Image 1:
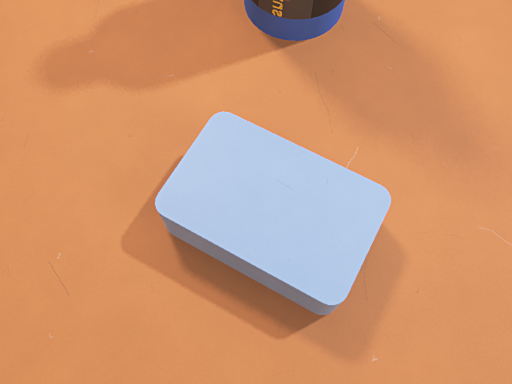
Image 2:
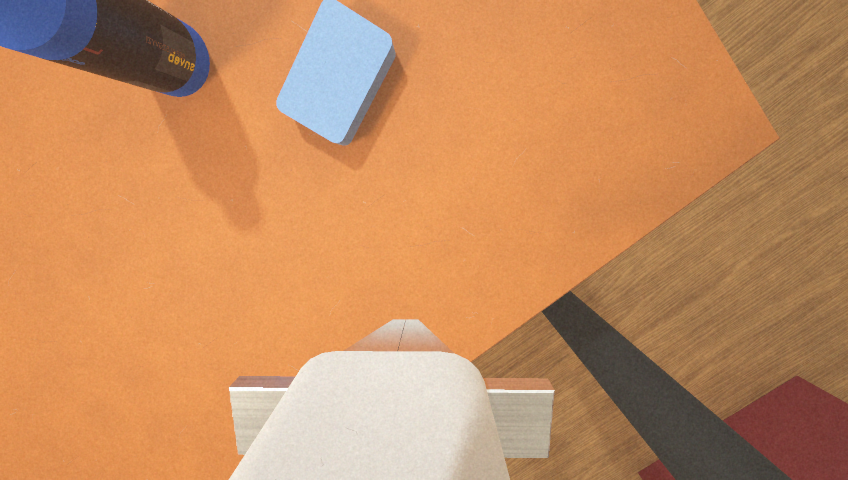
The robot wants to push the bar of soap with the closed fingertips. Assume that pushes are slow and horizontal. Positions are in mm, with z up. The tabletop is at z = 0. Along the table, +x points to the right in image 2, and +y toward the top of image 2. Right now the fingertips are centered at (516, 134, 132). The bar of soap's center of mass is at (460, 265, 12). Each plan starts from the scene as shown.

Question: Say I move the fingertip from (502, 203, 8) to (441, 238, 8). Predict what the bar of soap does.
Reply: It slides, and turns clockwise by about 35° (seen from above).

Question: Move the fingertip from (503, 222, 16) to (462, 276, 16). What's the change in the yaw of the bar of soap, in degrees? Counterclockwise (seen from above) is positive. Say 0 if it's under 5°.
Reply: 22

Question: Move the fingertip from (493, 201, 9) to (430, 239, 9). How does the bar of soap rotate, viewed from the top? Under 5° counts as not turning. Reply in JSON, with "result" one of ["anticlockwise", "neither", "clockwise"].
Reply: {"result": "clockwise"}

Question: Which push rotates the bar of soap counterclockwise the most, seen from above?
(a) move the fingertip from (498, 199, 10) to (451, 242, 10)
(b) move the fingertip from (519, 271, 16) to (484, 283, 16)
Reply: (b)

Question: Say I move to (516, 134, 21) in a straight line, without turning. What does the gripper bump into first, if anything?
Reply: Nothing

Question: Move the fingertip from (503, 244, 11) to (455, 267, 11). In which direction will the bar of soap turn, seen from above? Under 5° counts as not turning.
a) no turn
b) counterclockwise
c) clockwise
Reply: a

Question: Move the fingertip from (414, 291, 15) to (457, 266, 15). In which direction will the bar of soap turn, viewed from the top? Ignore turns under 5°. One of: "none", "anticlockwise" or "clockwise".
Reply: none

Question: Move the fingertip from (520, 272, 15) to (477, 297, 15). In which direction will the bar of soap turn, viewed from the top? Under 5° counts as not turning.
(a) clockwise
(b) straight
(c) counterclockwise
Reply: c

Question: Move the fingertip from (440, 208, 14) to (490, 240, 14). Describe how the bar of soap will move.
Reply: It slides, and turns counterclockwise by about 40° (seen from above).

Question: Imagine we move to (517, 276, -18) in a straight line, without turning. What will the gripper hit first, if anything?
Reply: The table

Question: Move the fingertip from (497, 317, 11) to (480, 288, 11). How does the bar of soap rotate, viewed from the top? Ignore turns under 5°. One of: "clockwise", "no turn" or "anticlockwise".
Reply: no turn
